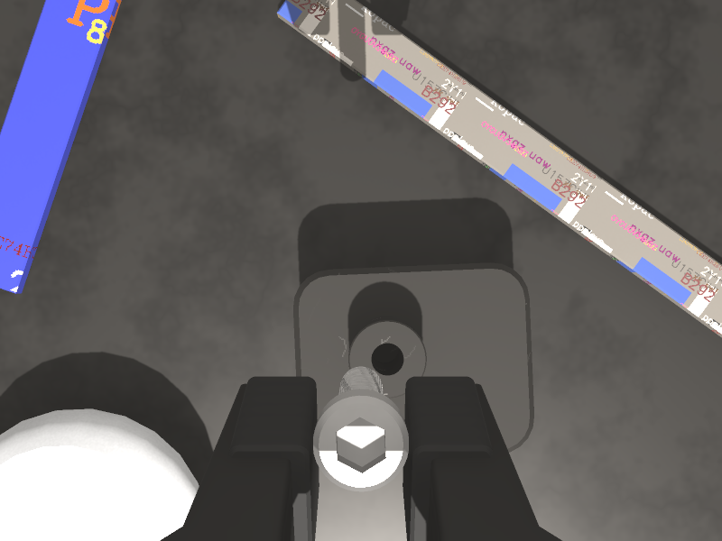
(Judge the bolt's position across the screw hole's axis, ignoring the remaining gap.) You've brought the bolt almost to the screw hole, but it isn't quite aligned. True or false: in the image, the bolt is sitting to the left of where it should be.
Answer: True
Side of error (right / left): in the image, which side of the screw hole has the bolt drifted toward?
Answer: Left
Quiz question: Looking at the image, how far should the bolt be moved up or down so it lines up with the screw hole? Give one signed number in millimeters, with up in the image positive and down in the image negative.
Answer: -3.4 mm
